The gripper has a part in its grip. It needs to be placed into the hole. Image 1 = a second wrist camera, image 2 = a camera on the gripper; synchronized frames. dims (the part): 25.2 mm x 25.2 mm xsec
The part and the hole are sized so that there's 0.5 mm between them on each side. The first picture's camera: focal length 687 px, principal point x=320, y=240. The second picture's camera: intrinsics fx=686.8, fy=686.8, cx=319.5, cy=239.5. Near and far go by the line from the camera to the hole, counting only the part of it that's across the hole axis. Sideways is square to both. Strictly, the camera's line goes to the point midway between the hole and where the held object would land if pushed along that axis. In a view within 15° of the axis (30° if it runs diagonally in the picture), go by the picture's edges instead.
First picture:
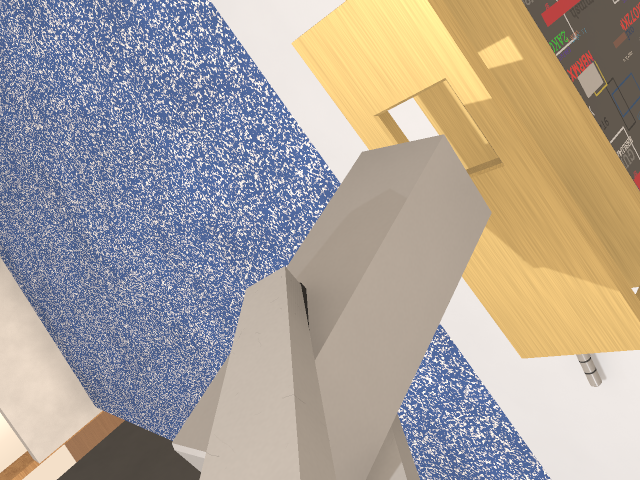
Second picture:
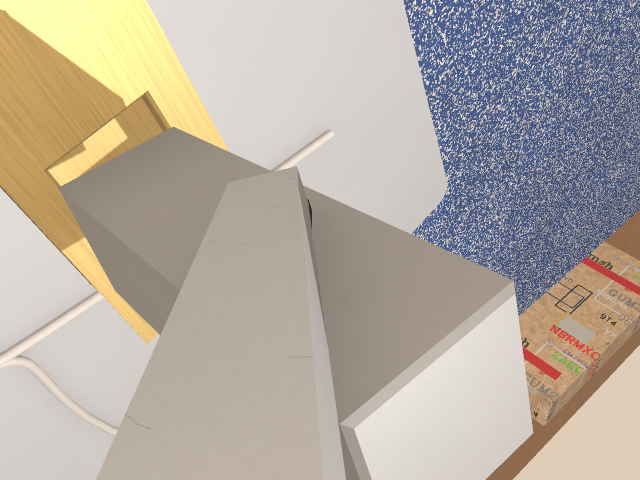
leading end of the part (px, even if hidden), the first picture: x=427, y=179
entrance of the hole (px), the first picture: x=436, y=139
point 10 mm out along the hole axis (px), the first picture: x=418, y=160
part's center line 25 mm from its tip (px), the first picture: x=385, y=252
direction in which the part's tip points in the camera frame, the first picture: [0.46, -0.72, 0.52]
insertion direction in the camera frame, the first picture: [0.55, -0.62, 0.56]
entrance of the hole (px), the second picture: x=130, y=175
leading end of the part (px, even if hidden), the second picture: x=141, y=208
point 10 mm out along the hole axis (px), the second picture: x=151, y=192
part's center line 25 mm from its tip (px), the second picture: x=199, y=249
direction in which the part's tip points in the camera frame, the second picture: [-0.60, -0.32, 0.74]
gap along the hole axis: 16.5 mm
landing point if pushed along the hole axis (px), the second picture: x=106, y=179
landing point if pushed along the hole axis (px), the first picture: x=455, y=143
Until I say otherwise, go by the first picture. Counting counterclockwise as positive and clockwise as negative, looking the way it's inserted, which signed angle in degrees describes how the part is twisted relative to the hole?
-10.9°
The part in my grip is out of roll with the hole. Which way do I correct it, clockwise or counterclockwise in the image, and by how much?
Counterclockwise, by 10.9°.
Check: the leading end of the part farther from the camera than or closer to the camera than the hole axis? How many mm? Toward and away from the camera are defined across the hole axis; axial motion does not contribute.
3.3 mm closer
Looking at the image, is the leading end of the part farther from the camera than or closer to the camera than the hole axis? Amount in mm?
3.3 mm closer
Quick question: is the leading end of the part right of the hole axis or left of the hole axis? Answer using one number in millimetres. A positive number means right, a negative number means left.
+4.6
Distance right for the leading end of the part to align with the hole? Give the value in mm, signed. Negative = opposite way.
-4.6
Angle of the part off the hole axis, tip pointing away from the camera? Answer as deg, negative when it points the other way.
-3.2
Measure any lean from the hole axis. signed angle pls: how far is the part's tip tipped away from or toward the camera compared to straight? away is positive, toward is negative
-3.2°
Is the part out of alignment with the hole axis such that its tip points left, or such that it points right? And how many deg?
7.6° left
